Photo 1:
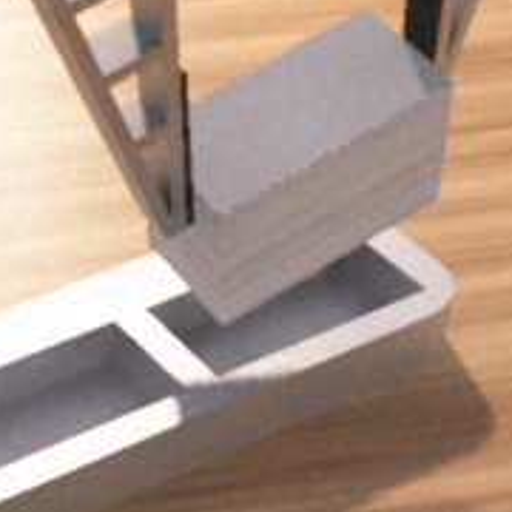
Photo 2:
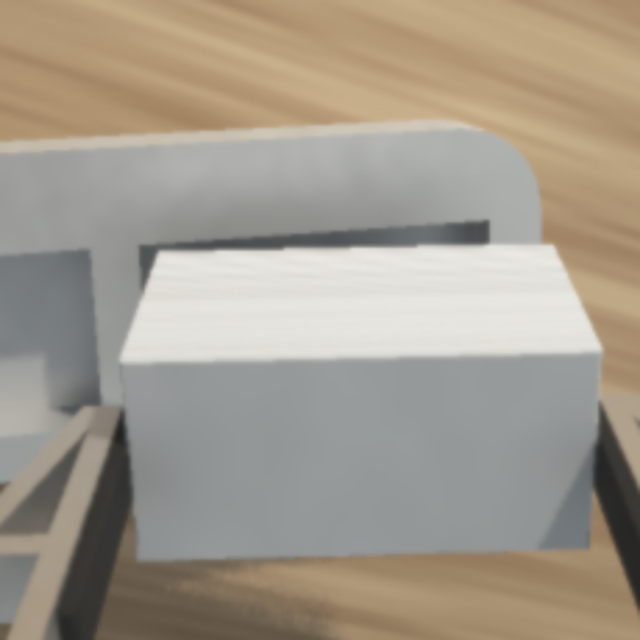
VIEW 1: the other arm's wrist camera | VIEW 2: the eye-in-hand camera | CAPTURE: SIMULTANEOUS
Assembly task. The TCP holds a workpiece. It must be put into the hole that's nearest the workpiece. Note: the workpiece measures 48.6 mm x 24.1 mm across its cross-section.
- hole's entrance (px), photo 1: [285, 298]
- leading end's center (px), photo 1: [292, 222]
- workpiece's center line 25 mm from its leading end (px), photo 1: [295, 125]
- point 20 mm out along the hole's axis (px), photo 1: [294, 210]
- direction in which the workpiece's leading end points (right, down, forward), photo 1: [0.10, 0.50, 0.86]
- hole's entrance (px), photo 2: [322, 318]
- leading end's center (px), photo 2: [357, 335]
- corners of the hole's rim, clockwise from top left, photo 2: [138, 245], [490, 220], [491, 385], [149, 421]
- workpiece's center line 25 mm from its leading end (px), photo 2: [362, 437]
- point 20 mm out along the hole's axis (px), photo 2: [353, 360]
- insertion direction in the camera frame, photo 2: [-0.23, -0.18, 0.96]
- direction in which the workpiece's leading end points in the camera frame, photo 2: [-0.03, -0.35, 0.94]
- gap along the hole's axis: 15.7 mm
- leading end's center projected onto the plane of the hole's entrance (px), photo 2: [333, 304]
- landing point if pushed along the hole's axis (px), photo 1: [285, 291]
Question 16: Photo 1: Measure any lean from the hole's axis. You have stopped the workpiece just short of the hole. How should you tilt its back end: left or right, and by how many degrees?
Right, 3°
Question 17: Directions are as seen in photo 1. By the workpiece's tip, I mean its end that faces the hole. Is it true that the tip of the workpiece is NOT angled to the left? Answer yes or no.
yes
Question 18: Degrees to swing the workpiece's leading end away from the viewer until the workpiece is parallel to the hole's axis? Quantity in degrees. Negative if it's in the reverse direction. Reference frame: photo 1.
-15
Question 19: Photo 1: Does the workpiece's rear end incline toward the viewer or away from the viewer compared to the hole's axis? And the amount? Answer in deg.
toward, 15 degrees
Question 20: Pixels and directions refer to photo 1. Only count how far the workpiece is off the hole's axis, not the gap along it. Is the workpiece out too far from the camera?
Yes
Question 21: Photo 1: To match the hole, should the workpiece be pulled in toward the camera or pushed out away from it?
Pulled in
